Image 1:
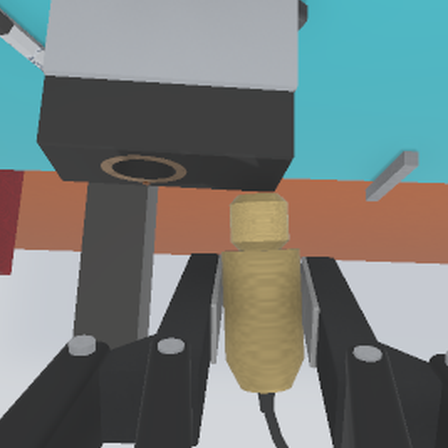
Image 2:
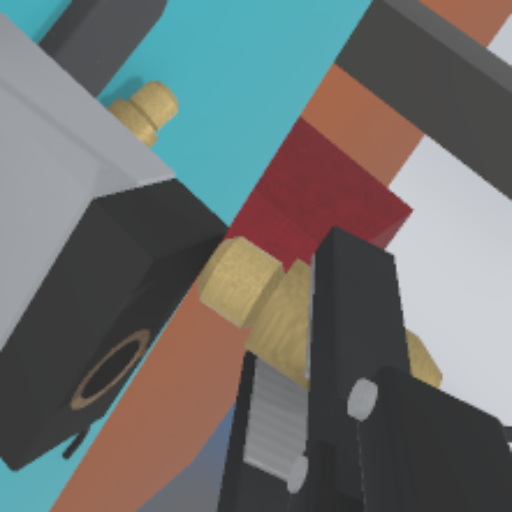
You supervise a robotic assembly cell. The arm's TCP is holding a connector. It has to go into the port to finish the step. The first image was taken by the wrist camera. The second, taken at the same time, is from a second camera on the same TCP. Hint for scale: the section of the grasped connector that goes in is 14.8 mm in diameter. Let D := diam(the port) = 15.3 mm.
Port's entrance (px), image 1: (144, 169)
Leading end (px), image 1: (258, 194)
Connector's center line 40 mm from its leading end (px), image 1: (264, 354)
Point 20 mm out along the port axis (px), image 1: (138, 252)
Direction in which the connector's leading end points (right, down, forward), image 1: [-0.04, -1.00, 0.07]
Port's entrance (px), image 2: (111, 368)
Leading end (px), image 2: (212, 262)
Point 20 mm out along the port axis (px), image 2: (180, 444)
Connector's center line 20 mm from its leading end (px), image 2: (297, 319)
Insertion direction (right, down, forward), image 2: [-0.72, -0.59, 0.35]
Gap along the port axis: 2.4 mm
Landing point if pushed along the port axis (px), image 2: (203, 254)
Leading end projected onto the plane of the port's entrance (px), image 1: (258, 185)
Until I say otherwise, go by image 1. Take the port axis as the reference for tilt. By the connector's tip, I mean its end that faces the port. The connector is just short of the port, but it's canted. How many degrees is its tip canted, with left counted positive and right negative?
+5°
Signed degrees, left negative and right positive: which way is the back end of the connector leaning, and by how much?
+5°
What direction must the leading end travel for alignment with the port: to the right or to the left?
Left
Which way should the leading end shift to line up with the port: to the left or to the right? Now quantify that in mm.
Left, 28.3 mm
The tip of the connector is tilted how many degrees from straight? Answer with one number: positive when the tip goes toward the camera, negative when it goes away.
+11°
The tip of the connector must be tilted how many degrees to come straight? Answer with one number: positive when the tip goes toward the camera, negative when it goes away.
-11°
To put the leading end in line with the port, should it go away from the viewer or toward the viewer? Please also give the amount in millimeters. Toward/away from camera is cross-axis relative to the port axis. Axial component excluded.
Toward, 8.8 mm
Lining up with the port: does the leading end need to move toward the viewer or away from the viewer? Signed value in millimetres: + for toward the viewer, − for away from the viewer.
8.8
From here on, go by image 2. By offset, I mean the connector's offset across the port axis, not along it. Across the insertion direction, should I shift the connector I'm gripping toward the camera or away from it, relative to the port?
I should shift it away from the camera.
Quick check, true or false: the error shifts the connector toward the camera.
True
